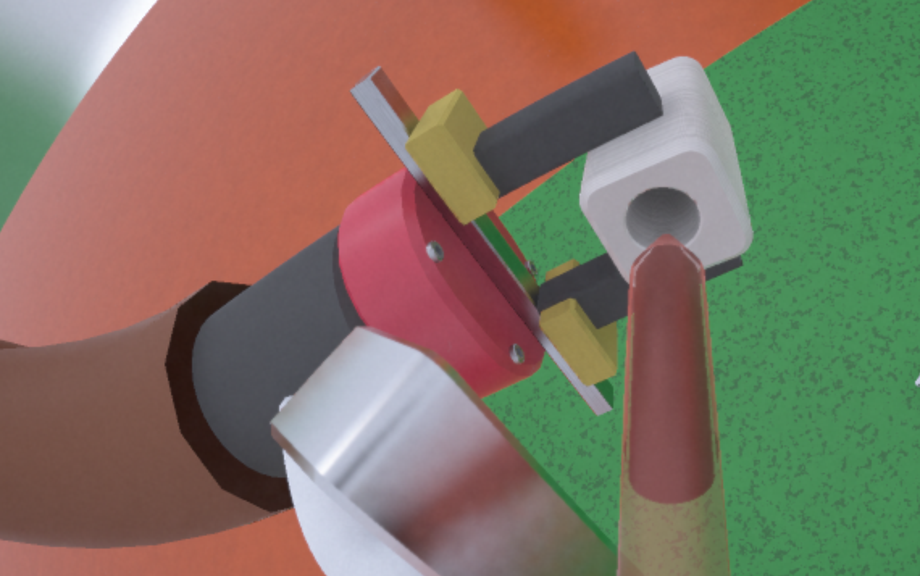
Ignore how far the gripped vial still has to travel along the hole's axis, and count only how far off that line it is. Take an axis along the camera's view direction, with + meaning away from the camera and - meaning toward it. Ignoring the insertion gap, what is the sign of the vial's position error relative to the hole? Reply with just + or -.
-
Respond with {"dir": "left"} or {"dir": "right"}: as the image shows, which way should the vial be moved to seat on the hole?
{"dir": "left"}
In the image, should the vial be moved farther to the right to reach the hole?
No
